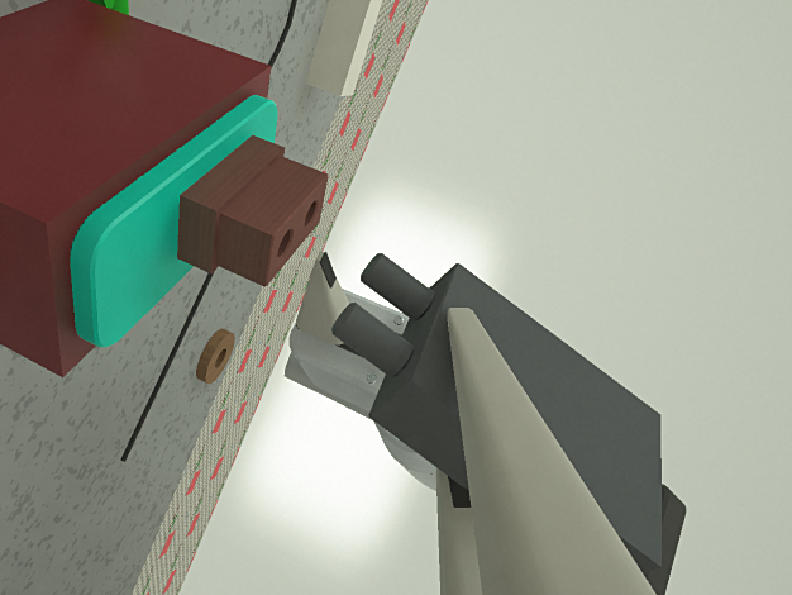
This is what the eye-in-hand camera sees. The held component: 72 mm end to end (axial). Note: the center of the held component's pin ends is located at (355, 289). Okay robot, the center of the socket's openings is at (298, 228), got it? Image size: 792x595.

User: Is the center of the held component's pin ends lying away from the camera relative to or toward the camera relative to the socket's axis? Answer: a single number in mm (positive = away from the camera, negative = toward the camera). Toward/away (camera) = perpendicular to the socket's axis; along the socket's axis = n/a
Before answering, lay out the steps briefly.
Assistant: Leading end at (355, 289), socket at (298, 228)
Gap along the axis ≈ 30.1 mm
Pushed straight in, it lands at (229, 234)
Its miss has a component of 60.7 px toward the camera
Scale that way ≈ 1.24 px/mm
Offset = 60.7 / 1.24 = 49.0 mm
Answer: -49.0
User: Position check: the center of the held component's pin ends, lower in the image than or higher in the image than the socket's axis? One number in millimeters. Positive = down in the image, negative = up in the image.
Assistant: +8.0
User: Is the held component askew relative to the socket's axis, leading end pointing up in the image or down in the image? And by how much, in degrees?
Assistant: 14° up
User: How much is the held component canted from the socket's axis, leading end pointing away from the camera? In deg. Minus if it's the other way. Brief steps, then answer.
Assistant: If it were straight, the held component would be seen about 80° from end-on
It's seen about 98° from end-on
Its back end leans 98 - 80 = 18° away from the camera, so its leading end points toward the camera
Answer: -18
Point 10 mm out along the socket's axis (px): (330, 242)
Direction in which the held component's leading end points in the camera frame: [-0.80, -0.60, -0.02]
